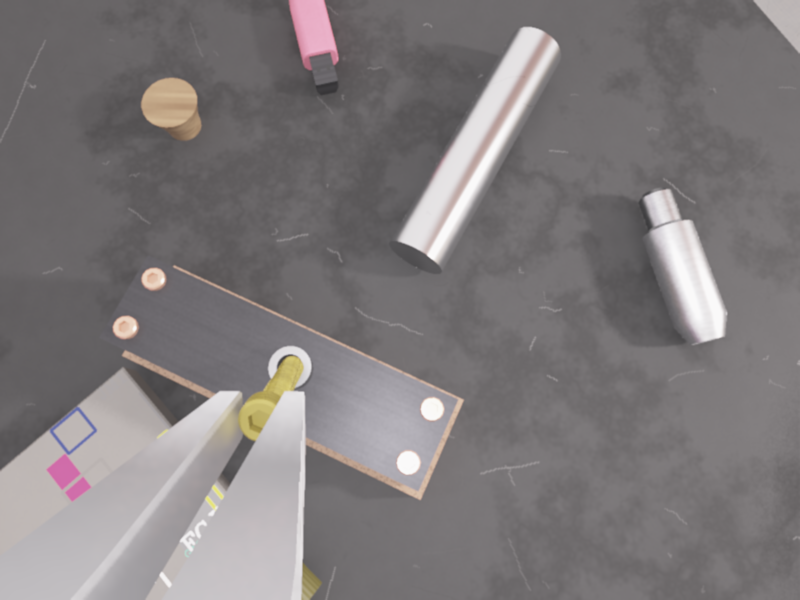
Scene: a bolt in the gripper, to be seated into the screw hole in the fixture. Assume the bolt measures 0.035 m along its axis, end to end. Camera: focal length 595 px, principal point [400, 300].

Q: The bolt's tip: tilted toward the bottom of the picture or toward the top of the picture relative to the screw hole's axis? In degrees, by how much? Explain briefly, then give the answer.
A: Tip at [292, 366]
30 mm back along its center line: [266, 411]
If it were straight, that would be at [269, 348]
The difference has a component of 61.8 px toward the bottom of the picture
At about 4.78 px/mm, that's 61.8 / 4.78 = 12.9 mm
Its back end leans asin(12.9 / 30) = 25° that way, so its tip points toward the top of the picture
Answer: 25 degrees up
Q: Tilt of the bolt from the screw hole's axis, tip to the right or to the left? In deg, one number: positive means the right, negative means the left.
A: 1
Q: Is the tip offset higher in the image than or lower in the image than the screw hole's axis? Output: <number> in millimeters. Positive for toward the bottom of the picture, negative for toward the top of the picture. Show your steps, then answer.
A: Tip at [292, 366], screw hole at [289, 367]
Gap along the axis ≈ 2.8 mm
Pushed straight in, it lands at [294, 367]
Its miss has a component of 0.5 px toward the bottom of the picture
Scale that way ≈ 3.79 px/mm
Offset = 0.5 / 3.79 = 0.1 mm
Answer: 0.1
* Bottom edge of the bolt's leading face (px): [293, 377]
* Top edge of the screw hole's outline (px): [290, 354]
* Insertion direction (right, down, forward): [-0.01, 0.23, 0.97]
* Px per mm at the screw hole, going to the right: 3.8
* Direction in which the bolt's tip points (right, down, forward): [0.01, -0.21, 0.98]
